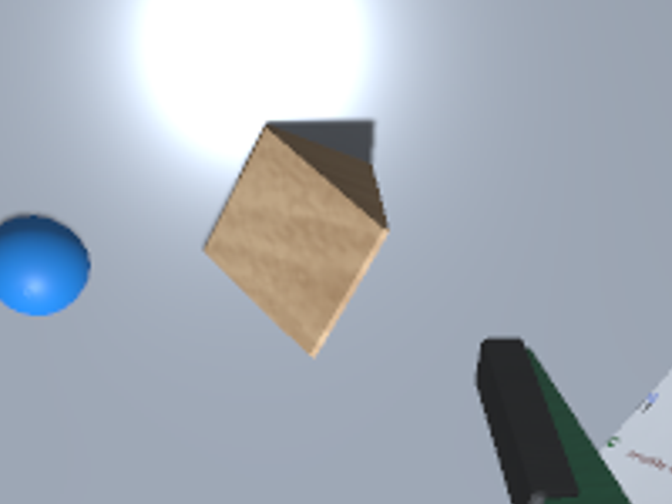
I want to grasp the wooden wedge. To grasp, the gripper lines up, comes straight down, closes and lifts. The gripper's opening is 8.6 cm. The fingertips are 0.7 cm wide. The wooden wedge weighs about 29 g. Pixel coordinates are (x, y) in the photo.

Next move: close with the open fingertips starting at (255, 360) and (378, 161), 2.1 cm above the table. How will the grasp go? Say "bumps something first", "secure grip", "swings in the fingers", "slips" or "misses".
secure grip
